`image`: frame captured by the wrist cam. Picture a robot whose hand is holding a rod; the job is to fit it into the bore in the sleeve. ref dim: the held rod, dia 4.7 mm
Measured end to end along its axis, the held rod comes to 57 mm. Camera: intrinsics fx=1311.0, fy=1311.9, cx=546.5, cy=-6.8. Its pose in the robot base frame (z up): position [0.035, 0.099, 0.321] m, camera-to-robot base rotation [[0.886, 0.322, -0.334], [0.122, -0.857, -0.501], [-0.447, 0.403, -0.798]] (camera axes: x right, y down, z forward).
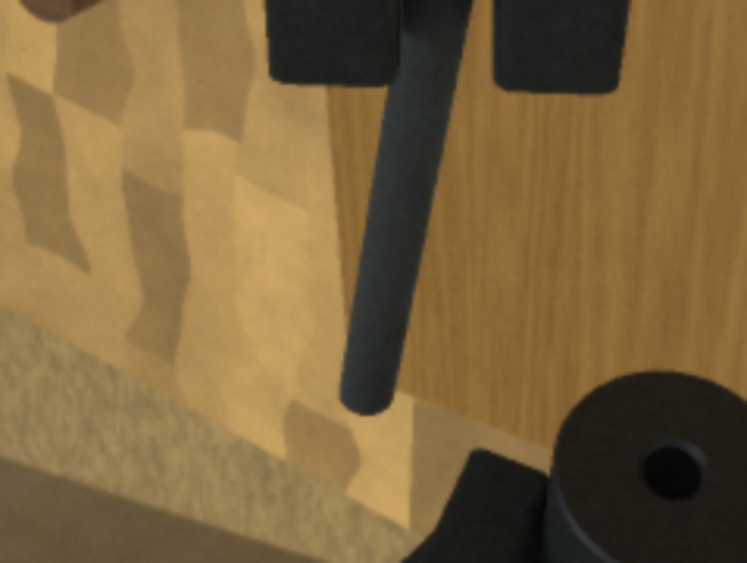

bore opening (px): (673, 468)
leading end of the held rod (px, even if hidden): (365, 395)
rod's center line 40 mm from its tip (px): (432, 25)
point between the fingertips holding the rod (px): (448, 7)
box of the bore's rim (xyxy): [643, 442, 703, 495]
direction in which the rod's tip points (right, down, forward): [-0.19, 0.80, 0.57]
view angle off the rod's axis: 37 deg
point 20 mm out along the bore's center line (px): (707, 308)
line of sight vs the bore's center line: 35 deg

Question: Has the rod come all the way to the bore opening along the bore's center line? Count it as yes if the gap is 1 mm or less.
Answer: yes
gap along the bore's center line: 0 mm
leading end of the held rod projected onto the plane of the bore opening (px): (365, 398)

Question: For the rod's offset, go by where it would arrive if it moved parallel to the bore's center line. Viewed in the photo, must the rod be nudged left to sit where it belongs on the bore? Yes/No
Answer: No

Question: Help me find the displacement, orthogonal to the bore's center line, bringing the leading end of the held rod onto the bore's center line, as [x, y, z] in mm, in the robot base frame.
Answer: [25.5, 0.9, -6.9]

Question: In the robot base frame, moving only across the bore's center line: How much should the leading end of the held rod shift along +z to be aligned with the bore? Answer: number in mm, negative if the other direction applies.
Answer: -7

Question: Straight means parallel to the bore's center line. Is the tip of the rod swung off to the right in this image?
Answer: No.

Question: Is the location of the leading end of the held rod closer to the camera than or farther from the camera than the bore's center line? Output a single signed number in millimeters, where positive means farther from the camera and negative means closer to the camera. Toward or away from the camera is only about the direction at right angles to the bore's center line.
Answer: 4

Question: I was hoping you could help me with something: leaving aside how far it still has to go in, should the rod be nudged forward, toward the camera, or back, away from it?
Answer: forward

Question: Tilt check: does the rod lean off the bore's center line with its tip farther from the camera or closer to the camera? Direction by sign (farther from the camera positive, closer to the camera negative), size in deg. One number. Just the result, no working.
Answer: -1
